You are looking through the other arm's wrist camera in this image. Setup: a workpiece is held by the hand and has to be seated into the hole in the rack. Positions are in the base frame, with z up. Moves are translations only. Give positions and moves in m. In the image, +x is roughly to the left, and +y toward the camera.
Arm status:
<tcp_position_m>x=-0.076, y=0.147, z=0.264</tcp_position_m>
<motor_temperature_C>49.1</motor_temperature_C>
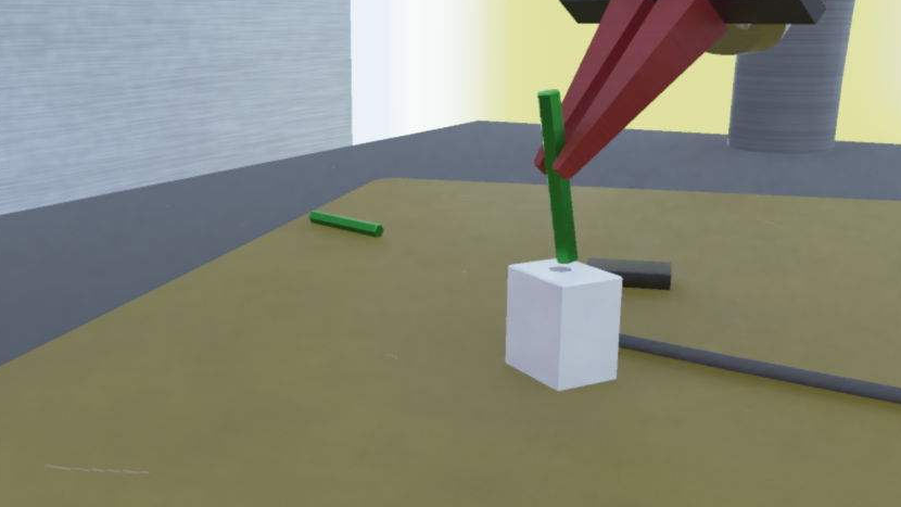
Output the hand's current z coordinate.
0.264 m
